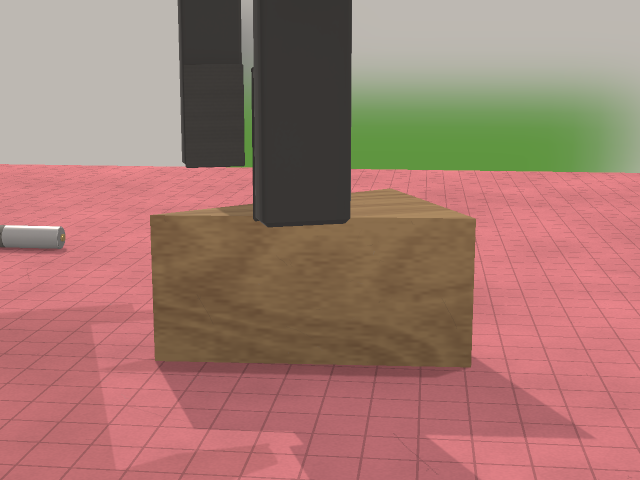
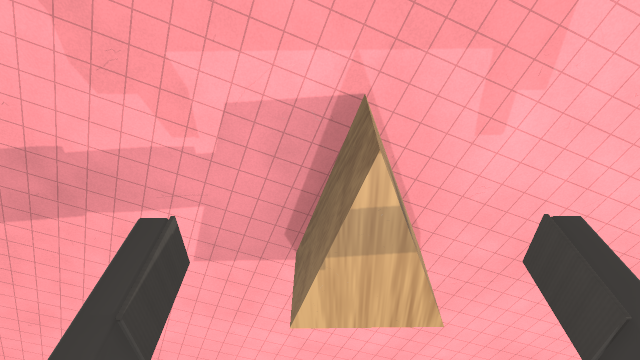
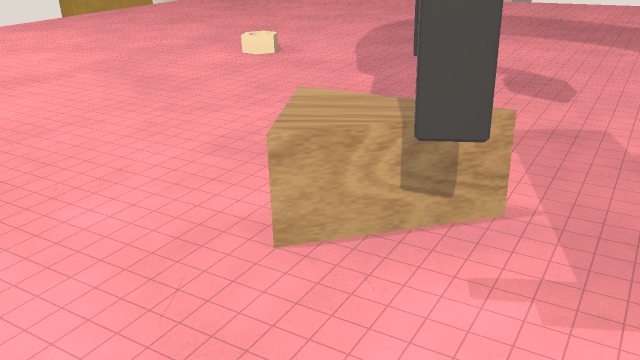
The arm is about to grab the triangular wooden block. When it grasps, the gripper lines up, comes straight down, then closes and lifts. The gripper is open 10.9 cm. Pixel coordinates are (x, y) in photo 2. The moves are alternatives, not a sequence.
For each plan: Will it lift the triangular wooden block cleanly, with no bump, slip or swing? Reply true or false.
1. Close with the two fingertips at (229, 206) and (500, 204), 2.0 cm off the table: true
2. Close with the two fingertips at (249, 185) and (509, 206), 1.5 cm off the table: true
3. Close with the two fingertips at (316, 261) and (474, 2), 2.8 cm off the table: false
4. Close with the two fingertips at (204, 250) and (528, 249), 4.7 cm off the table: false
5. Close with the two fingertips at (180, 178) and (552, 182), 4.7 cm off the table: false
